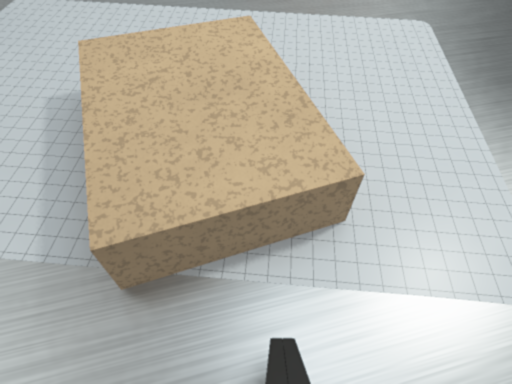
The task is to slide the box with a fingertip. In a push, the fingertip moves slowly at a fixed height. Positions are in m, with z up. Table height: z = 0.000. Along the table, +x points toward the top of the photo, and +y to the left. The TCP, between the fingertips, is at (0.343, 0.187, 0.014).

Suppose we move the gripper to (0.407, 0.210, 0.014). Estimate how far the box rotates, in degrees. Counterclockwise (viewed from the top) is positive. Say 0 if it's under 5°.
0

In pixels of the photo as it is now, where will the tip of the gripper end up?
(221, 187)

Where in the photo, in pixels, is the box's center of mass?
(199, 122)
